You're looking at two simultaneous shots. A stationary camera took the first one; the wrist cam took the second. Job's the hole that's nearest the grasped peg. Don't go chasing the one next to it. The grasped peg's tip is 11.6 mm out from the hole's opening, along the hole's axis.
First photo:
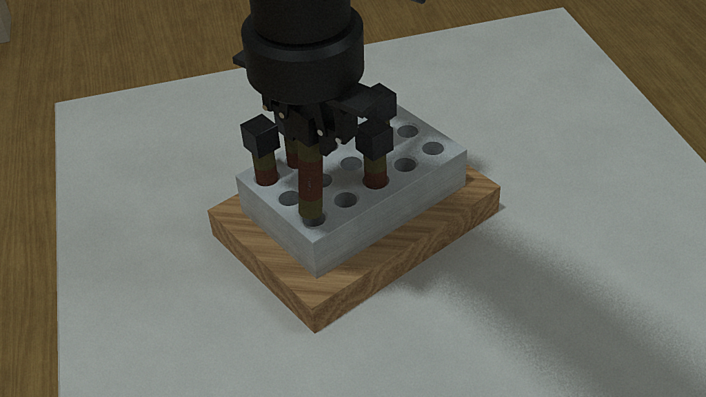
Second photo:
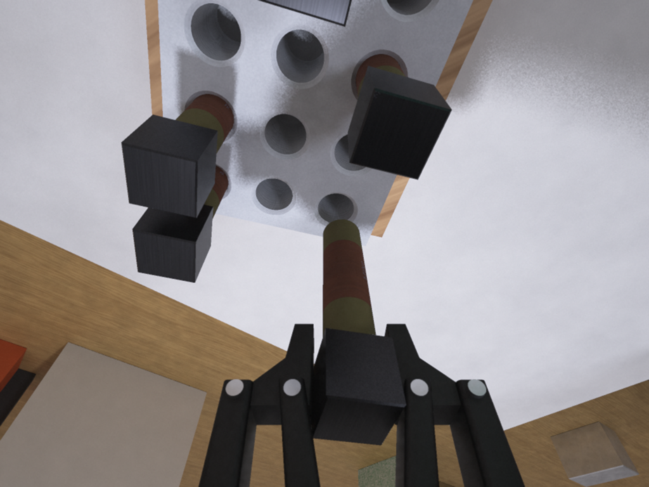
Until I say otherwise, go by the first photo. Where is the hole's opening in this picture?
(313, 216)

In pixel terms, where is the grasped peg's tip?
(310, 211)

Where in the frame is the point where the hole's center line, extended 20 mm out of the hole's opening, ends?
(311, 197)

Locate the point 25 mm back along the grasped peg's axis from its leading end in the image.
(310, 185)

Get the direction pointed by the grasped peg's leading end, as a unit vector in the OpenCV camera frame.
[-0.03, 0.78, 0.63]

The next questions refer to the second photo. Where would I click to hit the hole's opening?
(335, 210)

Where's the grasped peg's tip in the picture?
(341, 235)

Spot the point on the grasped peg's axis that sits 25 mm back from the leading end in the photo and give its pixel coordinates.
(343, 268)

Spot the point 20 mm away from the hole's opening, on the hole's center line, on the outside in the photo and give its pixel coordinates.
(335, 236)

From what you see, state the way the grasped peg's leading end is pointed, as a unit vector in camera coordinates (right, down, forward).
[0.00, -0.56, 0.83]

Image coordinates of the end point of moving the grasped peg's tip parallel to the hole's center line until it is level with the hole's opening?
(341, 220)

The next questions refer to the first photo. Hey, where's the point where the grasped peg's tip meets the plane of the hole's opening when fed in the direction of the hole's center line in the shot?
(311, 222)

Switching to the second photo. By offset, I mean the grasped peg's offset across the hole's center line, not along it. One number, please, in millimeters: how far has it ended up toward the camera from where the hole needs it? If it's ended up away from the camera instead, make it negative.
-6.1 mm

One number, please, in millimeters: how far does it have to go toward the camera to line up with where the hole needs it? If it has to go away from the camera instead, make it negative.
+6.1 mm

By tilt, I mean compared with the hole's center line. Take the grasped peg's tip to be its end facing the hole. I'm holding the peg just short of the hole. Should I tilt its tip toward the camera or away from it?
Toward the camera.

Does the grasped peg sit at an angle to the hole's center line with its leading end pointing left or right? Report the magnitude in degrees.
2 degrees left

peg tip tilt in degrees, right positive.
-2
